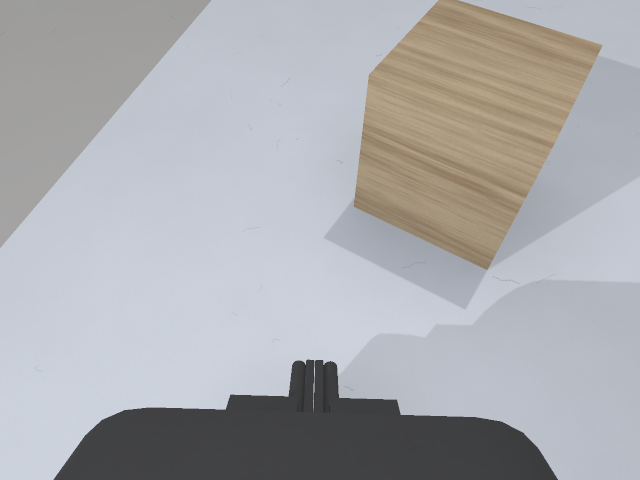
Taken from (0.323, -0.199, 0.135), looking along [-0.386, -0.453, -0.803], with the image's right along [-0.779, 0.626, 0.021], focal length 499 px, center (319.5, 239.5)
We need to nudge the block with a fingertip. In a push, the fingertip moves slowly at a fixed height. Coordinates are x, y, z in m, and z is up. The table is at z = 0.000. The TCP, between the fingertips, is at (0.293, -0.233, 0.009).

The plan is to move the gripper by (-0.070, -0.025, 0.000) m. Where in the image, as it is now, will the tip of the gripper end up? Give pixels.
(430, 206)

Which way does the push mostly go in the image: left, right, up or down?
up

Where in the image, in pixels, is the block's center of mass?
(465, 134)

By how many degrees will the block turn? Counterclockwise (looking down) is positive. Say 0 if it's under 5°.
0
